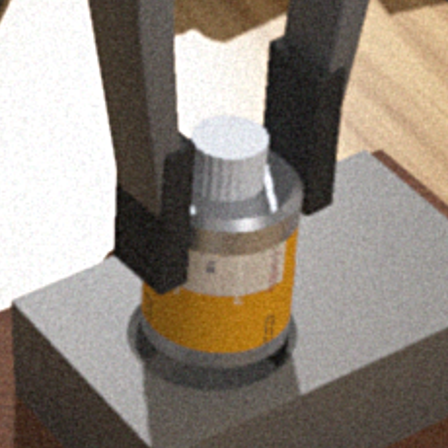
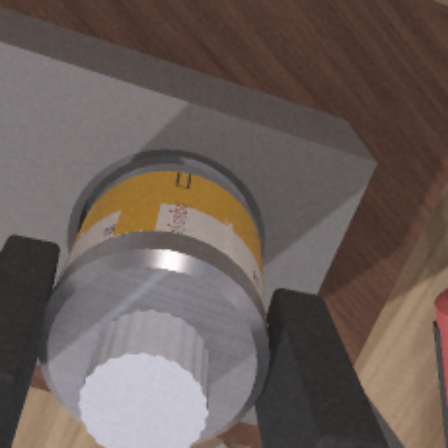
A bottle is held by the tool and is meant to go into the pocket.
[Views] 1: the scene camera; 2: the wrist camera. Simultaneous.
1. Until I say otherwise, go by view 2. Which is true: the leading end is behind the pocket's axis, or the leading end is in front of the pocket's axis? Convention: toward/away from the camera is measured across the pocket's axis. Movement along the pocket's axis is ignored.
in front
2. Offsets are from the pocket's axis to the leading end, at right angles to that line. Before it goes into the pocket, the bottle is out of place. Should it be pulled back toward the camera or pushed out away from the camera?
Pushed out
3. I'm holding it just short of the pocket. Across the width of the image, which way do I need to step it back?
To the left.
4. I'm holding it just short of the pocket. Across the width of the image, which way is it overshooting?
To the right.
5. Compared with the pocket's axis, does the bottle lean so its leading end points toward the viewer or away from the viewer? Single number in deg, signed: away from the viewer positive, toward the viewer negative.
1
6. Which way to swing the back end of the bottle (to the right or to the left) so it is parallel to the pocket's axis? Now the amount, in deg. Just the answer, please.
4 degrees right
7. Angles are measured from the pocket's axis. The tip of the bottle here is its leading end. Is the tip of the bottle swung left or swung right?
It's swung right.
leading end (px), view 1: (214, 326)
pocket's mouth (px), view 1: (211, 332)
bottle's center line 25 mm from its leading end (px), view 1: (220, 244)
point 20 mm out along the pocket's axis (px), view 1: (212, 269)
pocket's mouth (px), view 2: (165, 243)
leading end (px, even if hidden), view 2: (170, 244)
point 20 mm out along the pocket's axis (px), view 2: (164, 289)
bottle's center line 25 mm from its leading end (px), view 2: (161, 302)
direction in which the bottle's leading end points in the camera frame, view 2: [0.09, -0.39, 0.92]
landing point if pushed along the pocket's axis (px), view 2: (171, 237)
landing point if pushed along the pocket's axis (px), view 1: (213, 337)
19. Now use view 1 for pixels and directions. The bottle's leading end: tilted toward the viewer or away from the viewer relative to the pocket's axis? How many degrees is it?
2 degrees toward
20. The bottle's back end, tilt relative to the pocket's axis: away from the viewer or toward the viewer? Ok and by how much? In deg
2 degrees away
